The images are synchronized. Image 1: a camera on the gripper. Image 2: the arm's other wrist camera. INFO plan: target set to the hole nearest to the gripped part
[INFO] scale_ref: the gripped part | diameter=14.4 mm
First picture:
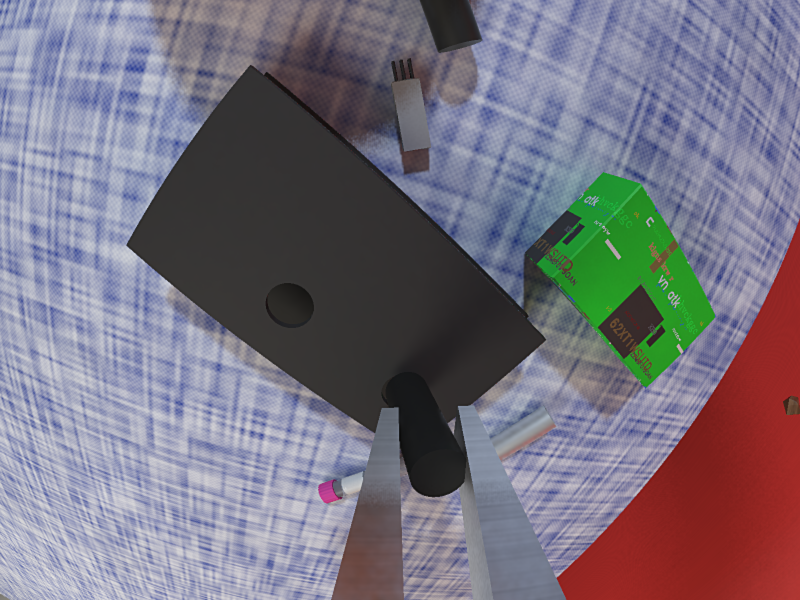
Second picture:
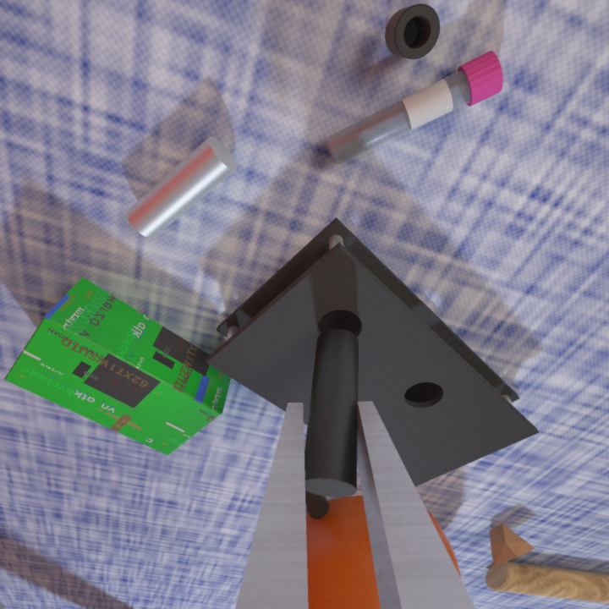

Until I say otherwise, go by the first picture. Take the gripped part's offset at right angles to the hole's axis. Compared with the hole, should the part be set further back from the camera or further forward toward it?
Further back

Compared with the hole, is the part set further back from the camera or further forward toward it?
Further forward

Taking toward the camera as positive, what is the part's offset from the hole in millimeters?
3.2 mm

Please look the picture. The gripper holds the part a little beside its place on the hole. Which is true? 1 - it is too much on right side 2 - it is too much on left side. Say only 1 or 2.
1

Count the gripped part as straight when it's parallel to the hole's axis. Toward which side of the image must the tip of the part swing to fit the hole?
Right

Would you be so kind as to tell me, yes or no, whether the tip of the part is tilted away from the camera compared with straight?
Yes

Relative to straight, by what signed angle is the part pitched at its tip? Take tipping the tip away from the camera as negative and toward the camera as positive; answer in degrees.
-11°
